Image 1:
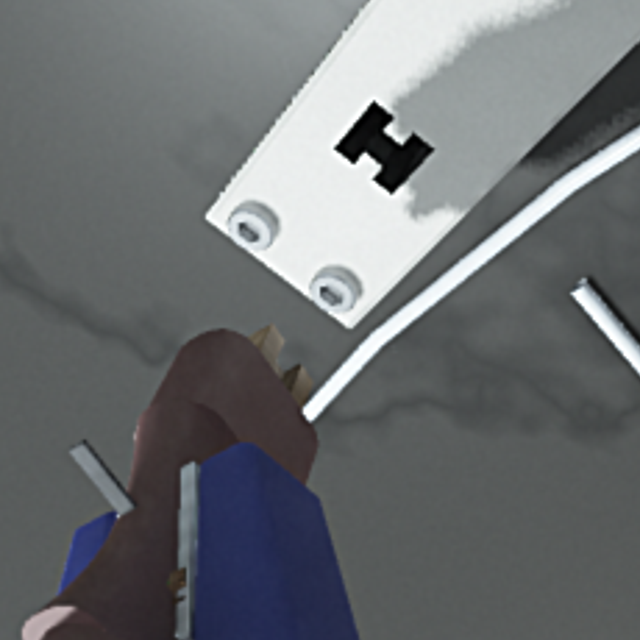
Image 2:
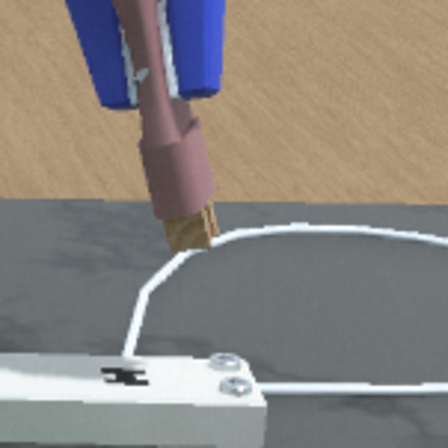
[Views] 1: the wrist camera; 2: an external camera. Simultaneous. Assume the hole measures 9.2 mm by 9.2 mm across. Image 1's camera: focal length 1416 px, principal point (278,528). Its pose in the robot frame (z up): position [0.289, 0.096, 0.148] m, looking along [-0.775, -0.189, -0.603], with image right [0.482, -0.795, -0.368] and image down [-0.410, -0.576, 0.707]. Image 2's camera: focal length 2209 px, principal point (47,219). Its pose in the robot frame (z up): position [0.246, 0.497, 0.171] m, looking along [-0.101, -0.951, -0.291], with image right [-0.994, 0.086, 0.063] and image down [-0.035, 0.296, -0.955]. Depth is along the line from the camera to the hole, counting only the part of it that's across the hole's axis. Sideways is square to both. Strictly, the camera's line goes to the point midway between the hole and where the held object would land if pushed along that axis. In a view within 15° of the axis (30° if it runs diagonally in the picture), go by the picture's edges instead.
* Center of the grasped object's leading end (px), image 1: (264,366)
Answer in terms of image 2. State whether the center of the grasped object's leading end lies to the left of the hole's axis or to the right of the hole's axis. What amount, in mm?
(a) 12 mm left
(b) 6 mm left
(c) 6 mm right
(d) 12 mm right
d
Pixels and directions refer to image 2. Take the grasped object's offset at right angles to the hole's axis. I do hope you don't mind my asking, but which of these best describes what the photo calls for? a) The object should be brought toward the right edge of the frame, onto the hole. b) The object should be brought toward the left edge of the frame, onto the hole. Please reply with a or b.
b
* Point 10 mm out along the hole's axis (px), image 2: (128,330)
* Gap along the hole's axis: 28 mm
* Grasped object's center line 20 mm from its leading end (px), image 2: (173,150)
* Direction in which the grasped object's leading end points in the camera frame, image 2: [0.23, 0.93, 0.29]
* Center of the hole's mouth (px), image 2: (125,376)
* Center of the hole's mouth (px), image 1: (383,149)
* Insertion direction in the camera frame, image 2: [-0.06, 0.95, 0.29]
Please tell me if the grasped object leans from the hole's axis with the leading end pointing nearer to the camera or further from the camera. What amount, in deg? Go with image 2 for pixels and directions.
2° further
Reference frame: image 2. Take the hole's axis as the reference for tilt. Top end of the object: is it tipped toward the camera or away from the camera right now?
toward
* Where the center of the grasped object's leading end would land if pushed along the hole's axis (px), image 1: (347,224)
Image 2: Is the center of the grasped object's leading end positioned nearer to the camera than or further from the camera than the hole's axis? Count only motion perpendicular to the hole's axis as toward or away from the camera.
Further
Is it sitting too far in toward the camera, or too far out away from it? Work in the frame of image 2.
Too far out away from it
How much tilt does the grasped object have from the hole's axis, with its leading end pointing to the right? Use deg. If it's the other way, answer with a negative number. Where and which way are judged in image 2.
+17
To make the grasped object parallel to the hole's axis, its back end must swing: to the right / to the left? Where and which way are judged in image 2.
Right
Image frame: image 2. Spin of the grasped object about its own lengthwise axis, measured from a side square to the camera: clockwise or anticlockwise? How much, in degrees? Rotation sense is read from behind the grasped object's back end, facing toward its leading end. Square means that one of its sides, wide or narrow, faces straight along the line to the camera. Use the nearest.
Hard to tell from this view: somewhere between 36° clockwise and 3° clockwise. I'd look again from closer, or from another side.
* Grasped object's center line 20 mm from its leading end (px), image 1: (223,459)
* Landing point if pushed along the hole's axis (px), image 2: (183,373)
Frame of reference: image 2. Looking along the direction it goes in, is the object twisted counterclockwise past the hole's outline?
No.
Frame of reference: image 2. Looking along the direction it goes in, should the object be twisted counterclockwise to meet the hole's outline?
Yes.
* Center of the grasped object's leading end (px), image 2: (194,243)
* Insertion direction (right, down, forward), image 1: [0.37, -0.71, 0.60]
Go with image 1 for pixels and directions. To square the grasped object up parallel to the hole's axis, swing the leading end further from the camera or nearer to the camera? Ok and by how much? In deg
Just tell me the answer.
17° nearer
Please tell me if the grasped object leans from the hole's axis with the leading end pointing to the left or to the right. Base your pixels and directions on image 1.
Left
